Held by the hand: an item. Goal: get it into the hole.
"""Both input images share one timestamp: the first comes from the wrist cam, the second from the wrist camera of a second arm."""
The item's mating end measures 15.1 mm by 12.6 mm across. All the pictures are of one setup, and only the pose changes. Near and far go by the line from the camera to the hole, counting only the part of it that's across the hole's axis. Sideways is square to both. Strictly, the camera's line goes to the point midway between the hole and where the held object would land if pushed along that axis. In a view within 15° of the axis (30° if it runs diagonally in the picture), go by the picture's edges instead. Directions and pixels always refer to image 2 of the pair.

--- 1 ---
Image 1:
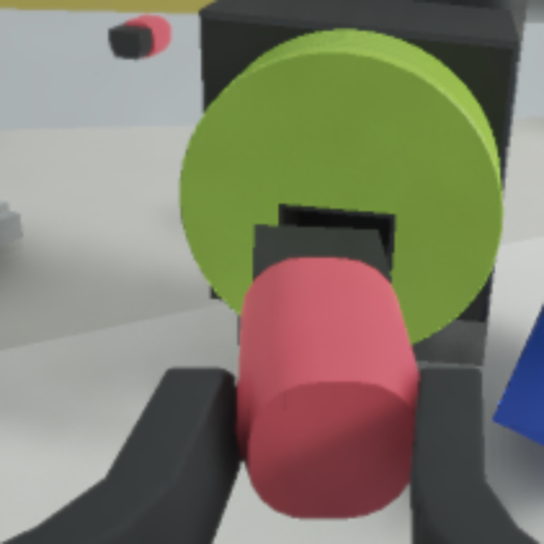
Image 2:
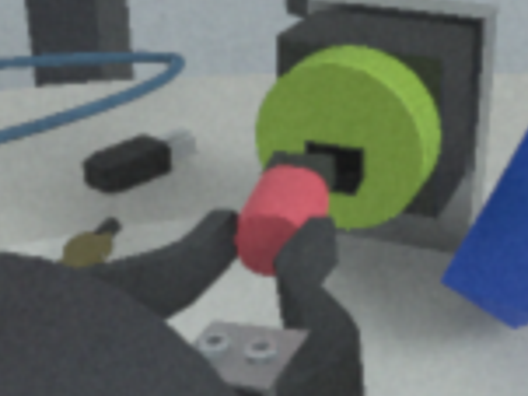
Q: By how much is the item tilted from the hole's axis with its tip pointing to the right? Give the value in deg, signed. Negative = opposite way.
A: -8.4

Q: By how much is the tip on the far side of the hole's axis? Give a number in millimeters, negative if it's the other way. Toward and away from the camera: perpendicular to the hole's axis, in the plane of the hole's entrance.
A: -4.9

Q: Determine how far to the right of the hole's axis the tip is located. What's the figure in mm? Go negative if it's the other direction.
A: -4.5

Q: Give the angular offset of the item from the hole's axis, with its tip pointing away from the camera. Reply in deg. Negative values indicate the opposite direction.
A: 7.2

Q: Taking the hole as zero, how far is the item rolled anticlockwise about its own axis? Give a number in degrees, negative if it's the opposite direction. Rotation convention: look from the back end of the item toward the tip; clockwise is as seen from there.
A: -1.8
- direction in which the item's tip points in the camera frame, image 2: [0.19, -0.62, 0.76]

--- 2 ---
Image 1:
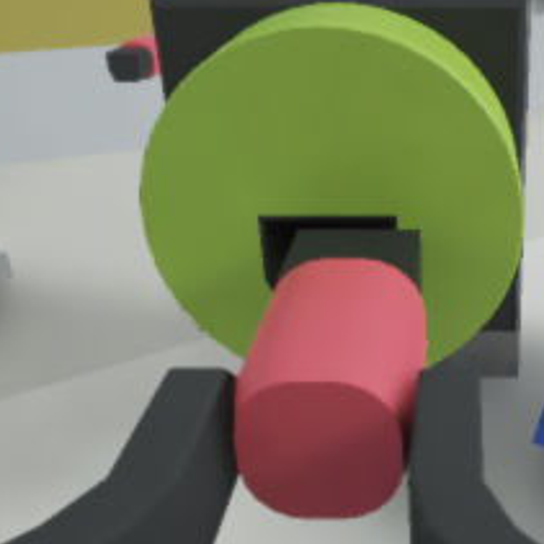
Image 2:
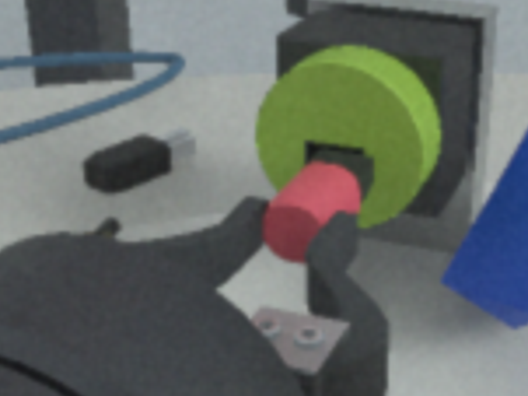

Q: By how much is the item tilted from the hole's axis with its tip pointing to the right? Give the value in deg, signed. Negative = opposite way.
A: 0.0

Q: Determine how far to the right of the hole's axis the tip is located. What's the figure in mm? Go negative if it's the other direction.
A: 3.5

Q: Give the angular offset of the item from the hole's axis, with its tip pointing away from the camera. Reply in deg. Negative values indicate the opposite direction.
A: 0.0

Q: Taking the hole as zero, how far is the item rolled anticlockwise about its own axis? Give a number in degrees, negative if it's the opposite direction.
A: 0.1
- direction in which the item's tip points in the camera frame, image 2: [0.37, -0.59, 0.72]
